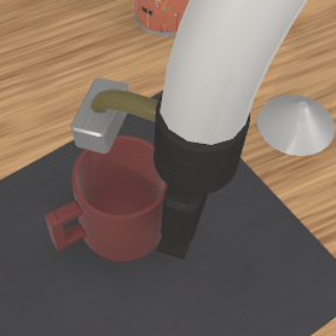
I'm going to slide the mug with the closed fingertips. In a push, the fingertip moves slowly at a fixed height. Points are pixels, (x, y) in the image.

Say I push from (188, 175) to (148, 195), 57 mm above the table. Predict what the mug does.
It slides, and turns clockwise by about 20° (seen from above).
